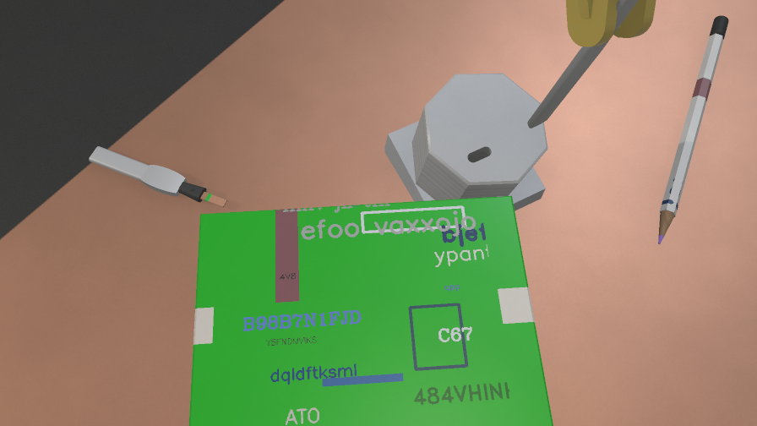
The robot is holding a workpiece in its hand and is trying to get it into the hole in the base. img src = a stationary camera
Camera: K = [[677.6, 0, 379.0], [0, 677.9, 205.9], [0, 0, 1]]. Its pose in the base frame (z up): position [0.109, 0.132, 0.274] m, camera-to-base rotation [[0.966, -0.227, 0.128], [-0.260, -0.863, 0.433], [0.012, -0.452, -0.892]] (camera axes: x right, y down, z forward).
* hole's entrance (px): [479, 154]
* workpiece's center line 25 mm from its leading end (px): [555, 96]
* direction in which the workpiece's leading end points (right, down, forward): [-0.08, 0.28, 0.96]
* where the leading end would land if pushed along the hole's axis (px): [532, 127]
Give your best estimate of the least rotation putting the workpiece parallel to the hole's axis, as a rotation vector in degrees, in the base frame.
[-1, 1, 0]
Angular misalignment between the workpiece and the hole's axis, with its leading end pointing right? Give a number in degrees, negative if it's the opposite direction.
0
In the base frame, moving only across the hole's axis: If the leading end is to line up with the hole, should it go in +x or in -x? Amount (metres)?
0.024 m -x
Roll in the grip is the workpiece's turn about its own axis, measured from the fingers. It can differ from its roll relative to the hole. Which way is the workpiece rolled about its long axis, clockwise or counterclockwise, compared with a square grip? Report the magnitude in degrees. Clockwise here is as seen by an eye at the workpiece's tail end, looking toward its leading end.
0 degrees
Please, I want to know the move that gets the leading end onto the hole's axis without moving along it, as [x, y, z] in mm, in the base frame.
[-24.3, -6.5, -0.2]
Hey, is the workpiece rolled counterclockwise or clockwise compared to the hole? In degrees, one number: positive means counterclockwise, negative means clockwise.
0
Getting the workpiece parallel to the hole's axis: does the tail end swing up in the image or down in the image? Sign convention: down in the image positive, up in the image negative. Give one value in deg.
-1
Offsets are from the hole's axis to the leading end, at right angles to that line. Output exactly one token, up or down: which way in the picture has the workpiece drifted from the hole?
up
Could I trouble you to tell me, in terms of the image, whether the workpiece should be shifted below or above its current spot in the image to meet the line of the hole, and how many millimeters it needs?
Below, 12 mm
